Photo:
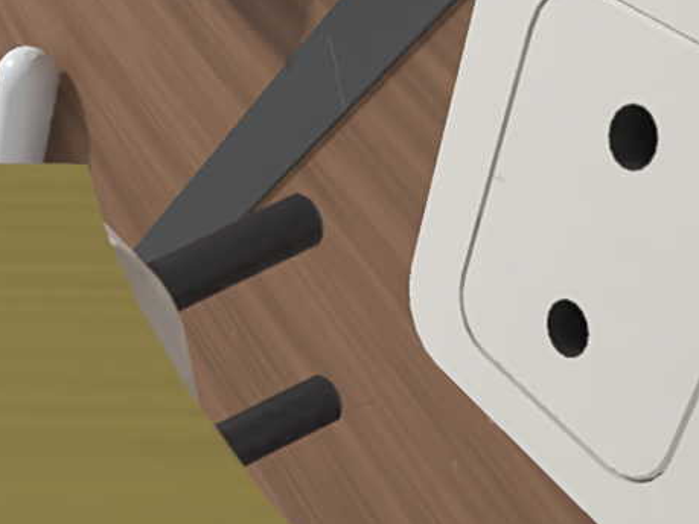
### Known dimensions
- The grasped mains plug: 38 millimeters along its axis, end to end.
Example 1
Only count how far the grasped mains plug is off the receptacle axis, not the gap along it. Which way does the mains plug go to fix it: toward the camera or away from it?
Toward the camera, 1.2 mm.
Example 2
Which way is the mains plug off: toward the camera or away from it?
Away from the camera, 1.2 mm.
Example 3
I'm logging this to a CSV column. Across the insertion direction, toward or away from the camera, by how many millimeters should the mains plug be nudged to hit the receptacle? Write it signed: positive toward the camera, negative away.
1.2
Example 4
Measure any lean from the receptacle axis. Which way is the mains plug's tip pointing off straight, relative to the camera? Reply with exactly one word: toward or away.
toward
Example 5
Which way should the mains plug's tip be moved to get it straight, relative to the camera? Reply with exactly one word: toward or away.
away
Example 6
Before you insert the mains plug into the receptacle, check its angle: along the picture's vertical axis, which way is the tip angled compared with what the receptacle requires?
Up
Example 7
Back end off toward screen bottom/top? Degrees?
Toward screen bottom, 14°
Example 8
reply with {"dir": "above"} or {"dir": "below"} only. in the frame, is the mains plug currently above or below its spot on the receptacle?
{"dir": "below"}
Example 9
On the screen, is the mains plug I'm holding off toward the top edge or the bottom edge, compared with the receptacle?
bottom
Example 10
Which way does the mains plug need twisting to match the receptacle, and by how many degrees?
Clockwise, 2°
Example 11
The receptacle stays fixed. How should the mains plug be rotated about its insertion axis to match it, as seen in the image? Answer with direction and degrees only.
clockwise 2 degrees
